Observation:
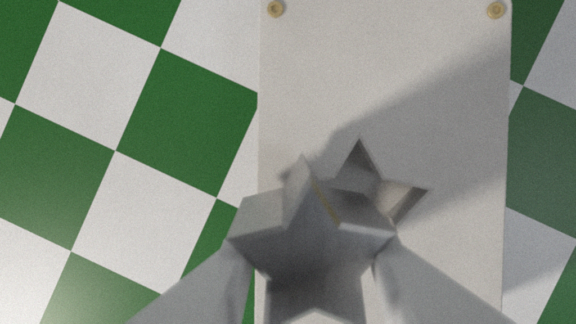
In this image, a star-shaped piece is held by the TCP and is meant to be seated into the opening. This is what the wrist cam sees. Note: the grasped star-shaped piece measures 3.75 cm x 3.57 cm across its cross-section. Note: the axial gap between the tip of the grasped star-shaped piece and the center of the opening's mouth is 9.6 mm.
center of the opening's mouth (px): x=357, y=211
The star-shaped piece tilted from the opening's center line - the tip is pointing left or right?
left
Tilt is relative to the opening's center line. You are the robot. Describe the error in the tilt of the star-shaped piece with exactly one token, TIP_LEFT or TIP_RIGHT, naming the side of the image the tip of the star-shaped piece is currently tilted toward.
TIP_LEFT
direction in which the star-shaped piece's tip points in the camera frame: [0.00, -0.10, 1.00]
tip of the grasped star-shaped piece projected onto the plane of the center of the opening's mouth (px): x=304, y=210
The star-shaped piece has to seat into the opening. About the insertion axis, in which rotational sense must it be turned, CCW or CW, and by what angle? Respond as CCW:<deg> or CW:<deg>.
CW:3
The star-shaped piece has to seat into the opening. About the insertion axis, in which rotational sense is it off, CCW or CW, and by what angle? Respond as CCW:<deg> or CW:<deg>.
CCW:3
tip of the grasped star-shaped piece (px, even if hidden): x=303, y=214
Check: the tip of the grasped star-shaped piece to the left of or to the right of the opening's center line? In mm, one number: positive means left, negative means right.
17.5
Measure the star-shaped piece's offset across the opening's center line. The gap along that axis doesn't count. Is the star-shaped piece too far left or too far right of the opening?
left
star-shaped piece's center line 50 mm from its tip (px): x=310, y=250
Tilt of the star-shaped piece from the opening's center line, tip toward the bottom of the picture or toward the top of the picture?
up
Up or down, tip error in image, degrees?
Up 3°
